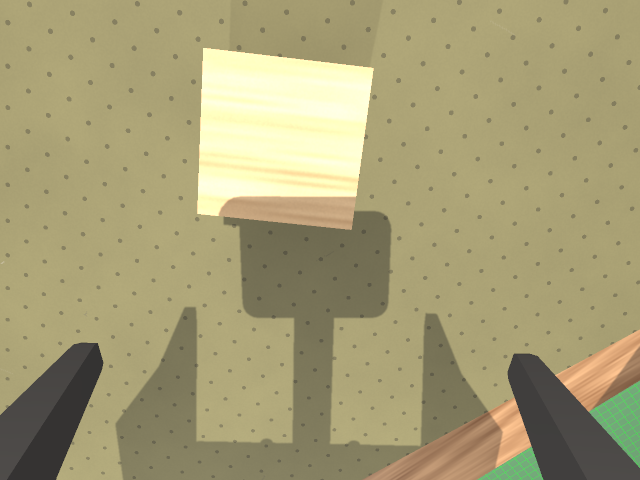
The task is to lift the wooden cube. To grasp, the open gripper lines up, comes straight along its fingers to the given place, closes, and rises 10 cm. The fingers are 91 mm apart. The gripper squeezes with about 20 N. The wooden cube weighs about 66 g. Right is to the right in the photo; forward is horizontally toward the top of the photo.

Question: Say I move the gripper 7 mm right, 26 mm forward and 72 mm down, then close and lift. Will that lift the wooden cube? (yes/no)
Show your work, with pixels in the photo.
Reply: Open fingertips: (198, 176) and (460, 184)
Their height above the table: 26 mm
Way in: clear.
The fingers overlap it by 23 mm from their tips.
Width at the pads: 48 mm
Once gripped, the pads press on it head-on.
Weight: about 66 g
Center of mass: (286, 136)
The pads can hold that.
Answer: yes
